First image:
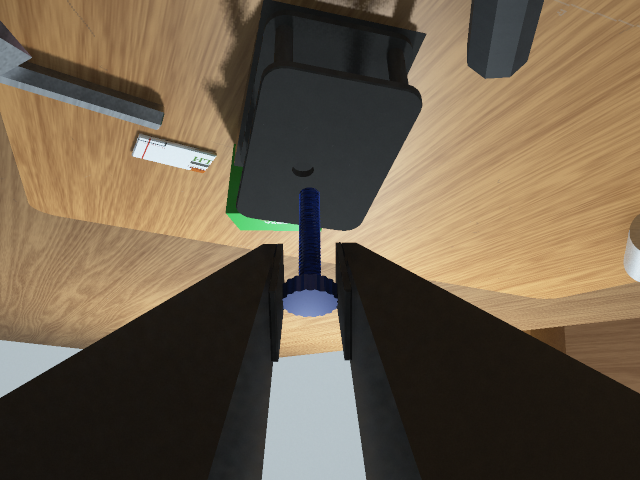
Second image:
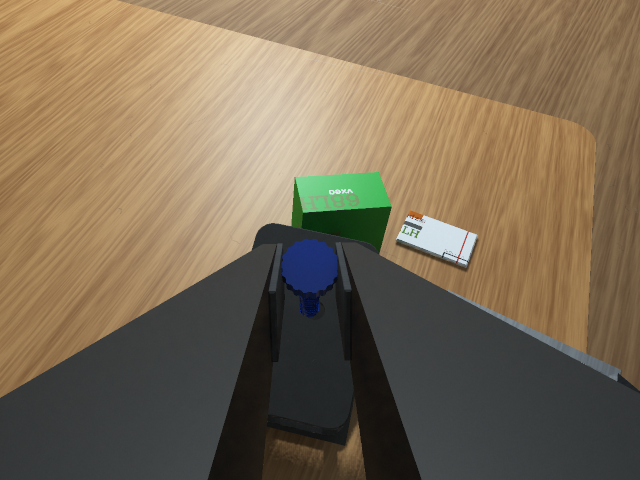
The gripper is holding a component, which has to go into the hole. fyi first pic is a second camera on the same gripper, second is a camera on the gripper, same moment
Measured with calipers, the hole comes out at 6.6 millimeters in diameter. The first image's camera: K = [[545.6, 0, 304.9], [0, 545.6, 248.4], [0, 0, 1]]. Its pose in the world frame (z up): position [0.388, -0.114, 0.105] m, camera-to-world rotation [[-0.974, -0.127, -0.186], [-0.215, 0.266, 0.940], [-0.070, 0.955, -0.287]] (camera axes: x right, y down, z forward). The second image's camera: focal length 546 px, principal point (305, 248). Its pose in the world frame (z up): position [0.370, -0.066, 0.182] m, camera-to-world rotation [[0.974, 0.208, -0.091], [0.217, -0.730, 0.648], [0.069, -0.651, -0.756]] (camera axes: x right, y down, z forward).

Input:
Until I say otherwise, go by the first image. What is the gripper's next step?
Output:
Move the component 1.9 mm to the left and 3.1 mm further from the camera. Then slide it straight in.
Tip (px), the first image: (309, 193)
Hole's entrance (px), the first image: (303, 169)
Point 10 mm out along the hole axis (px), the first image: (302, 195)
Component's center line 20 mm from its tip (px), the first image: (309, 251)
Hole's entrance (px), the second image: (314, 310)
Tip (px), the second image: (309, 308)
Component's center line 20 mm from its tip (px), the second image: (309, 286)
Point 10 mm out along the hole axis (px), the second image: (315, 300)
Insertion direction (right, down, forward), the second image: [0.00, 0.39, 0.92]
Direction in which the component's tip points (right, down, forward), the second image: [0.00, 0.39, 0.92]
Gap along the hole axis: 12.0 mm
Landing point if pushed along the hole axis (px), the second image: (309, 319)
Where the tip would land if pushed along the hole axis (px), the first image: (309, 162)
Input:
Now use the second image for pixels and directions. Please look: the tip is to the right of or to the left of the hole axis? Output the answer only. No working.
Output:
Left
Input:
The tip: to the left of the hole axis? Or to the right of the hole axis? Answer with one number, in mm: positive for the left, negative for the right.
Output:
1.8
